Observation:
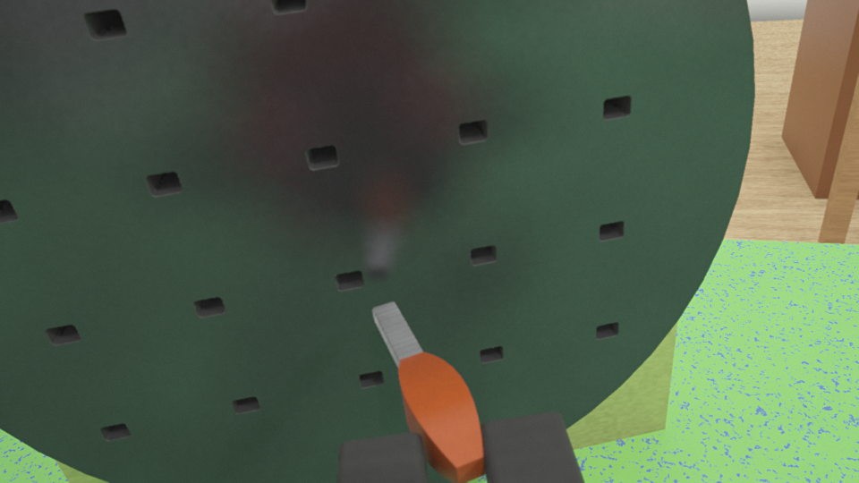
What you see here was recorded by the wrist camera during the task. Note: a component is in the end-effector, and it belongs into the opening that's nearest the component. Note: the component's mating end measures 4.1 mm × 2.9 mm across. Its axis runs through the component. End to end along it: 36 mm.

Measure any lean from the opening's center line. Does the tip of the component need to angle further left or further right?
Further right

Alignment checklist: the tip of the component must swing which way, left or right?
right

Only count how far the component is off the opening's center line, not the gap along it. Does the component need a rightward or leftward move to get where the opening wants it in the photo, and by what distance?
Leftward, 5.2 mm

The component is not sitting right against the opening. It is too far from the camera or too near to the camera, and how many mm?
Too far from the camera, by 3.2 mm.
